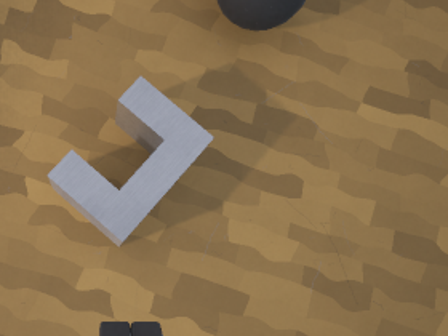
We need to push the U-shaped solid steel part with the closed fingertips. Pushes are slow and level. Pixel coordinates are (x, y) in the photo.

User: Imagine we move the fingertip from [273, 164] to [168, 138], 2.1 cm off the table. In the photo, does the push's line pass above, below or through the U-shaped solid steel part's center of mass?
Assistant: Above it

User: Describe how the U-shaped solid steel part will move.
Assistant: It slides, and turns counterclockwise by about 25° (seen from above).
